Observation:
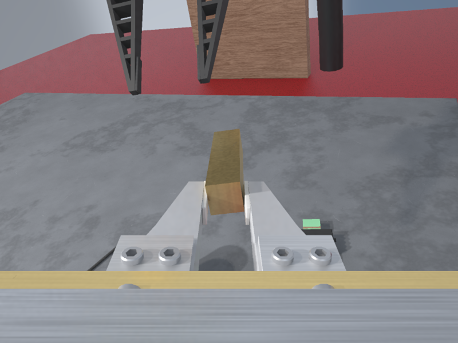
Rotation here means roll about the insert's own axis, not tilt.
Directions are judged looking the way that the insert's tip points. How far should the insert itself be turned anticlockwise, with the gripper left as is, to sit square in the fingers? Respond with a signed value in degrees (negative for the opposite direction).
-8.6
